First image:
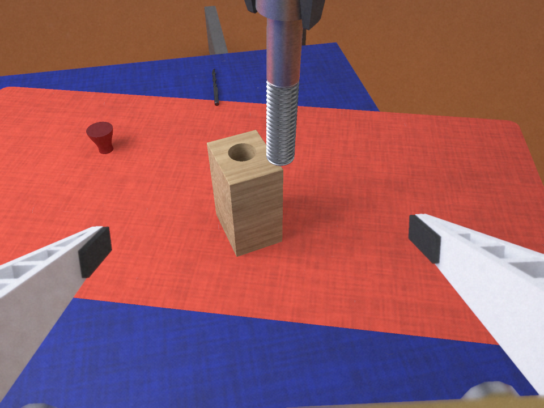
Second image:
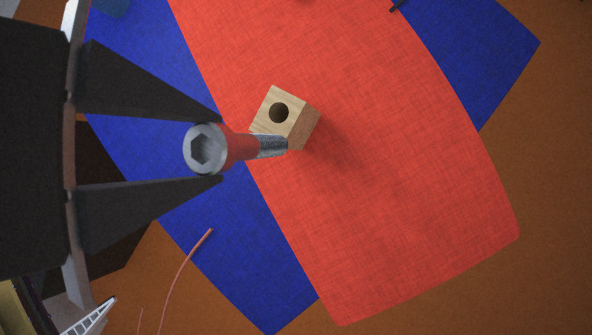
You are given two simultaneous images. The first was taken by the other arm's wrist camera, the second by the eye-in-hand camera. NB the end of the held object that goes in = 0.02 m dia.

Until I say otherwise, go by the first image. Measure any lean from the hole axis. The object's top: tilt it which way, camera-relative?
Away from the camera.
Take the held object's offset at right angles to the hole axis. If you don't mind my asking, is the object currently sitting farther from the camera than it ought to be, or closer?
closer
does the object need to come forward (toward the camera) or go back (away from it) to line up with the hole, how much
back, 17.6 mm
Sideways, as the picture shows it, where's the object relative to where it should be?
Too far right
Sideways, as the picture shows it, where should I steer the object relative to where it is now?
Further left
